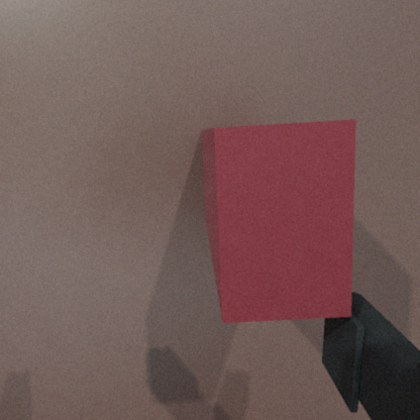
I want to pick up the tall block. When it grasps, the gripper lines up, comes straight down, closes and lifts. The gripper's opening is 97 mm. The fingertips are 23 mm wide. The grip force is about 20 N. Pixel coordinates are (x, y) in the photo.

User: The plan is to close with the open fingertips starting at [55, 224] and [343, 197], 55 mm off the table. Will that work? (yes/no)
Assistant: yes
